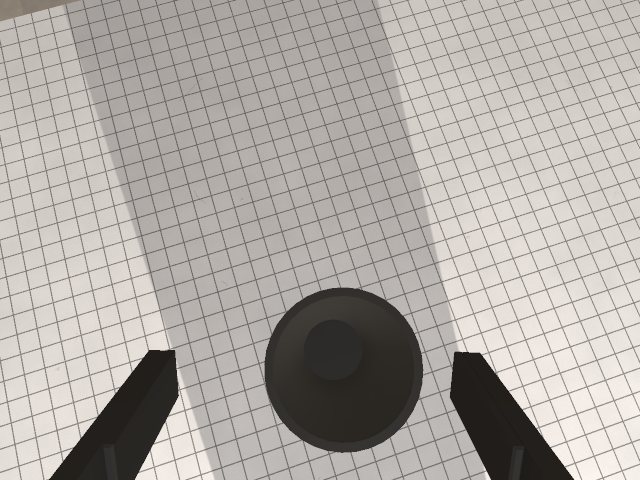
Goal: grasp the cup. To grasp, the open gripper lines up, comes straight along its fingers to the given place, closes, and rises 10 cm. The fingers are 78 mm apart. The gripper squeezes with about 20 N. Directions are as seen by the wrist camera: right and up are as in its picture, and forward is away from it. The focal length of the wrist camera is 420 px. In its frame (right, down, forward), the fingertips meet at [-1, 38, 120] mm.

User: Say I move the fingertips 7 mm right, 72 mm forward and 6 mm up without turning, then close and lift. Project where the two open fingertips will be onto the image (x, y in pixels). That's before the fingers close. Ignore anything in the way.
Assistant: [245, 309] and [417, 310]

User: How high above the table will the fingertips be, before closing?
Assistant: 81 mm

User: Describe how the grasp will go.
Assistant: It's held firmly, and lifts cleanly.

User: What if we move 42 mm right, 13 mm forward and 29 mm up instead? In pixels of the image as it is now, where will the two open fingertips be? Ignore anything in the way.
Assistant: [323, 266] and [570, 268]

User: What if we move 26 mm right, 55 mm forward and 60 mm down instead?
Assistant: [285, 475] and [472, 476]

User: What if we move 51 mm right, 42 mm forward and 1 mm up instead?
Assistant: [347, 335] and [549, 336]

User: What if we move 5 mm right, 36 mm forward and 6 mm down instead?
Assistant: [223, 359] and [434, 360]

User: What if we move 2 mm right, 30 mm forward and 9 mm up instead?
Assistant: [210, 319] and [429, 320]

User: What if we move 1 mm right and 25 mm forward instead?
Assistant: [206, 350] and [433, 351]
